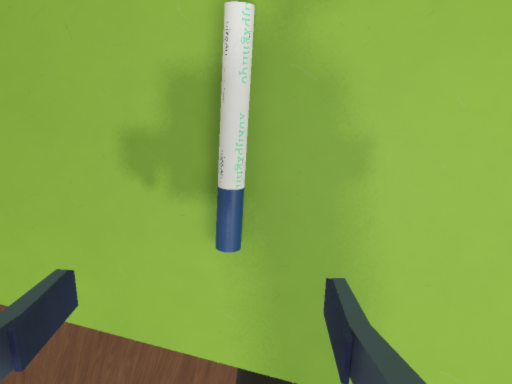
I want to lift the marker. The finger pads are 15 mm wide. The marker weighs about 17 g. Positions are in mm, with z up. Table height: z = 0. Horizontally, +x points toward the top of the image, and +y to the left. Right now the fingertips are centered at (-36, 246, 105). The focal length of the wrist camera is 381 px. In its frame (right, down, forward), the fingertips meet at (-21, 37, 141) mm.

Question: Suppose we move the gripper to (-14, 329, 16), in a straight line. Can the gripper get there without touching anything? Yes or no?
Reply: Yes

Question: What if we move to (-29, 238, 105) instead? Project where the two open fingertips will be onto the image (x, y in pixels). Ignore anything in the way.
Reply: (97, 271) and (348, 279)

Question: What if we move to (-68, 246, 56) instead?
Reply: (129, 295) and (307, 301)

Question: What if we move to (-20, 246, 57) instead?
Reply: (120, 208) and (312, 213)

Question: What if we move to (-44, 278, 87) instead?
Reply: (25, 282) and (242, 289)

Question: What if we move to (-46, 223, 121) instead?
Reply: (125, 339) and (400, 349)

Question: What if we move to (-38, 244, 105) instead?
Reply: (83, 294) and (330, 302)
